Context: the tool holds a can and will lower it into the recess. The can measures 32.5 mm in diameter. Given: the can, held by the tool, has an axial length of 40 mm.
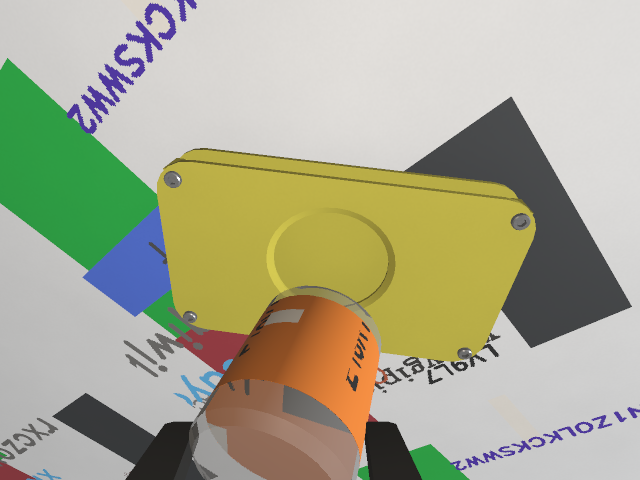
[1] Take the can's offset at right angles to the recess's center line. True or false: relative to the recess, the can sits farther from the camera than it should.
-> True

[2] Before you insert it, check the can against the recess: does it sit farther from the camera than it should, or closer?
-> Farther
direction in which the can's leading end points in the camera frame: [0.27, -0.46, 0.85]
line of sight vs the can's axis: 44°

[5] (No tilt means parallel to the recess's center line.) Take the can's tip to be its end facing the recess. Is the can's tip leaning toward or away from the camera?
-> It's leaning away from the camera.

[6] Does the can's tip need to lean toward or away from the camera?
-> It needs to lean toward the camera.
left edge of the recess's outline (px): [272, 258]
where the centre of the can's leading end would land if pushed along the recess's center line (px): [327, 288]
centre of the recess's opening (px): [329, 265]
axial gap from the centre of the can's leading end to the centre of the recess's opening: 18.7 mm

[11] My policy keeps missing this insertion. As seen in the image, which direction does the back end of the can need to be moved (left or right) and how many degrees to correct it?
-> Right, 11 degrees

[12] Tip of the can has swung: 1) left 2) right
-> 2
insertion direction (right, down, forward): [0.09, -0.51, 0.85]
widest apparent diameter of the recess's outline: 116 px
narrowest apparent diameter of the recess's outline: 94 px
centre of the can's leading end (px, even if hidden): [322, 331]
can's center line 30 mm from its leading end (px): [283, 429]
